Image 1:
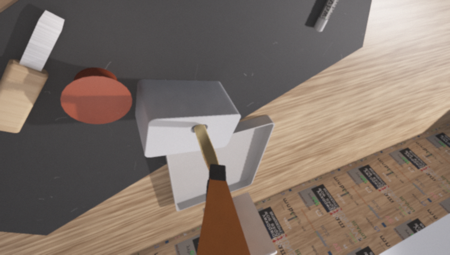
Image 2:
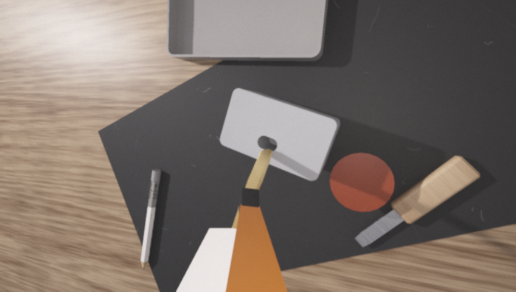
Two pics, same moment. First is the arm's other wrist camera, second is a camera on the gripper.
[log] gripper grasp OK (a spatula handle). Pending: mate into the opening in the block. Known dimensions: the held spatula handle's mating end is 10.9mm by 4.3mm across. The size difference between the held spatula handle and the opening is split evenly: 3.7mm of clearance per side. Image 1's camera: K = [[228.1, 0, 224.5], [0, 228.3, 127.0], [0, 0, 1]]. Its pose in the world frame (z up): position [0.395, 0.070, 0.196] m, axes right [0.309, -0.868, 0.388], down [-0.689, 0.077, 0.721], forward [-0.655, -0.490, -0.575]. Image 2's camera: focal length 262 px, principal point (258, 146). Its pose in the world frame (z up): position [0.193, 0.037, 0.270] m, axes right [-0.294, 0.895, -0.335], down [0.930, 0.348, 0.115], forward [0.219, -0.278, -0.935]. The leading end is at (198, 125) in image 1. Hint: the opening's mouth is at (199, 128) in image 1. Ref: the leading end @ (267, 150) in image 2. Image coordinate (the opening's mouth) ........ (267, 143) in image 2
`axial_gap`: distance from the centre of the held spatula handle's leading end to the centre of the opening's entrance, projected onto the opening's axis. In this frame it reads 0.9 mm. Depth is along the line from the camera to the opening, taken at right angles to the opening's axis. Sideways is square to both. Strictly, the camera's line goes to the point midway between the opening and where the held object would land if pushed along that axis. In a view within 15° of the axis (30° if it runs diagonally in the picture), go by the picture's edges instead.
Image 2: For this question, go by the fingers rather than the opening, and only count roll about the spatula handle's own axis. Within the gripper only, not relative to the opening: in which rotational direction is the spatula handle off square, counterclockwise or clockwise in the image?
Counterclockwise
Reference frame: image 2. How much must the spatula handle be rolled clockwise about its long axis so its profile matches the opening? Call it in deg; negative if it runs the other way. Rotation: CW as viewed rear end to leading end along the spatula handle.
24
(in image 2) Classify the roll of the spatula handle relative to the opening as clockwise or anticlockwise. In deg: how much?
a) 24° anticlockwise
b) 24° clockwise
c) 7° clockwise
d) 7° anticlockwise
a
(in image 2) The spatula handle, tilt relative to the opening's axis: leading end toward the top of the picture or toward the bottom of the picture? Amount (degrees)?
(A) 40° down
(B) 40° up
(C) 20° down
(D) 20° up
D
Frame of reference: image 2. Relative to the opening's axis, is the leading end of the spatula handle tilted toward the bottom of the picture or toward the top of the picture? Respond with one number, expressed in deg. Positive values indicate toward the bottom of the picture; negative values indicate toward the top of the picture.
-20
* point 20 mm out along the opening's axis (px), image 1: (206, 144)
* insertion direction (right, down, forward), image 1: [-0.39, -0.72, 0.57]
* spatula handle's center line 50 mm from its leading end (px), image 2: (254, 183)
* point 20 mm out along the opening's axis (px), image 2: (259, 146)
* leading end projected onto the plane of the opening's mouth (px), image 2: (267, 150)
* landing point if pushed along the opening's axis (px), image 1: (198, 125)
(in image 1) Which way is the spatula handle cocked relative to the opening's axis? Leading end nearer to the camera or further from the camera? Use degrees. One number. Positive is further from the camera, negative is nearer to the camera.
20
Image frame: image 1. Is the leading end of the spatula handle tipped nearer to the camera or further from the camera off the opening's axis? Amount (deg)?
further, 20°
